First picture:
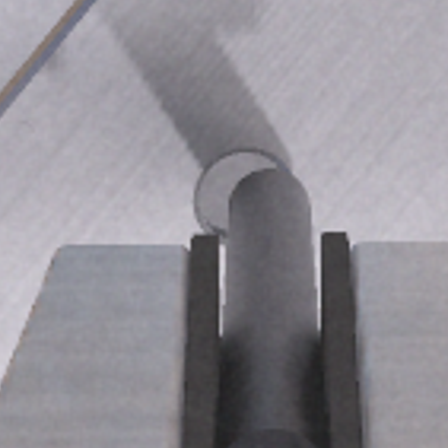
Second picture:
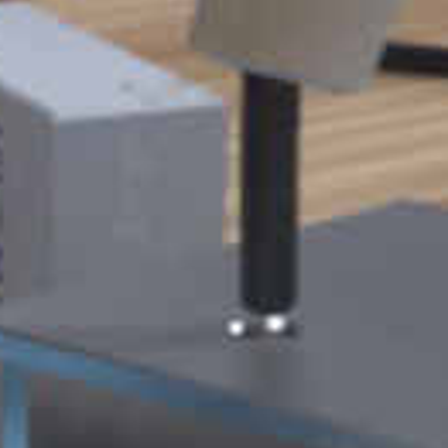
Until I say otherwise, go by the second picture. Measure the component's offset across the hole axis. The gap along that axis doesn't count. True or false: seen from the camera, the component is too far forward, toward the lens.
False
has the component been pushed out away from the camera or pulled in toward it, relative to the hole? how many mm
pushed out away from the camera, 1.0 mm
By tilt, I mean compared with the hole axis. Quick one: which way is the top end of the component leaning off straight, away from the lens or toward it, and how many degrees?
Toward the lens, 11°
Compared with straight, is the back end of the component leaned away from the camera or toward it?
Toward the camera
